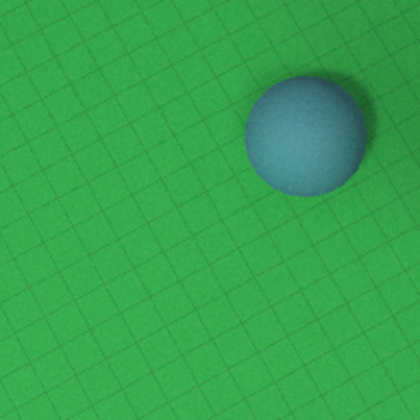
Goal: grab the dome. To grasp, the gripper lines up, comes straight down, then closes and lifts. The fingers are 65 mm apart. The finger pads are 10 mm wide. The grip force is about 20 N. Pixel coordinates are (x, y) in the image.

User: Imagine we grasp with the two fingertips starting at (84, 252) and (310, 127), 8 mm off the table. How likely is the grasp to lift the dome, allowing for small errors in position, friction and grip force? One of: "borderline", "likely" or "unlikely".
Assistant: unlikely
